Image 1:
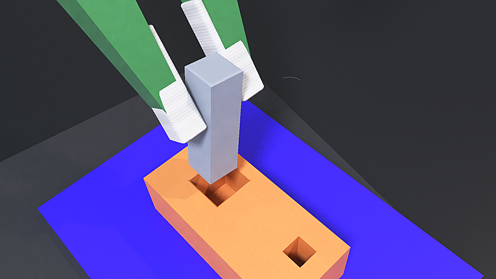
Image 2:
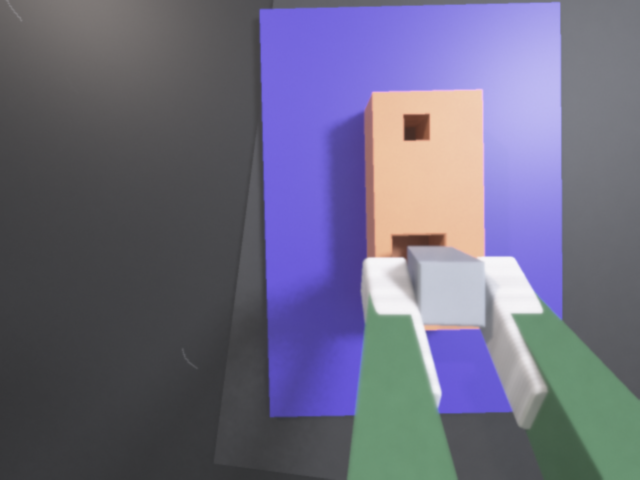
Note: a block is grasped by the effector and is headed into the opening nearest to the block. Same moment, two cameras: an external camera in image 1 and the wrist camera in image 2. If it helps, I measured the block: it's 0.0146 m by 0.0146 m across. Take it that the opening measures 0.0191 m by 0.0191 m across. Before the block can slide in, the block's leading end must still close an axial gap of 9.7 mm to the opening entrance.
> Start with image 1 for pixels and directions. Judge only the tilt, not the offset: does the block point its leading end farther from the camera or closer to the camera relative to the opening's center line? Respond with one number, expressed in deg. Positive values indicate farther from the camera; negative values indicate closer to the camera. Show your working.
Leading end at (212, 167)
50 mm back along its center line: (213, 73)
If it were straight, that would be at (197, 83)
The difference has a component of 8.8 px farther from the camera
At about 1.99 px/mm, that's 8.8 / 1.99 = 4.4 mm
Its tail end leans asin(4.4 / 50) = 5° that way, so its leading end points closer to the camera
So: -5

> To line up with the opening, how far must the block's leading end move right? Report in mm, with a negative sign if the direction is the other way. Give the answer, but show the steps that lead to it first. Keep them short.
Leading end at (212, 167), opening at (219, 179)
Gap along the axis ≈ 9.7 mm
Pushed straight in, it lands at (215, 179)
Its miss has a component of 4.2 px left
Scale that way ≈ 2.26 px/mm
Offset = 4.2 / 2.26 = 1.9 mm
So: +1.9

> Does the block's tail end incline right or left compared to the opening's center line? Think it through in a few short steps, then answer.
Leading end at (212, 167)
50 mm back along its center line: (213, 73)
If it were straight, that would be at (197, 83)
The difference has a component of 18.4 px right
At about 2.87 px/mm, that's 18.4 / 2.87 = 6.4 mm
Its tail end leans asin(6.4 / 50) = 7° that way, so its leading end points left
So: Right

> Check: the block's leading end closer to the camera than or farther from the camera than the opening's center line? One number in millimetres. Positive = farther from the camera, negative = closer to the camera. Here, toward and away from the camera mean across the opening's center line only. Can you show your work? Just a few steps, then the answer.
Image 1: leading end at (212, 167), opening at (219, 179)
Image 2: leading end at (429, 267), opening at (418, 261)
Let g be the gap along the axis, d the offset away from image 1's camera, and s the offset to the right in image 1
s ≈ -1.9 mm
In image 1 it looks 5.8 mm out along the axis: 0.56 g + 0.83 d + 0.01 s = 5.8
In image 2 it looks 0.7 mm across the axis (down is positive): 0.99 d - 0.16 s = 0.7
Solving: g = 9.8 mm, d = 0.4 mm
So: +0.4
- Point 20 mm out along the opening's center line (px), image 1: (214, 152)
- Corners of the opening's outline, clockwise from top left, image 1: (189, 179), (221, 155), (249, 179), (217, 206)
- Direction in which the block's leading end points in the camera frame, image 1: [-0.06, 0.70, 0.71]
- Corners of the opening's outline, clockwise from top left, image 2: (391, 235), (444, 234), (445, 287), (392, 288)
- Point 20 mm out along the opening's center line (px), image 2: (433, 267)
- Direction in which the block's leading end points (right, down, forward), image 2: [0.16, -0.04, 0.99]
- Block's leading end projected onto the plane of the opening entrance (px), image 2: (422, 265)
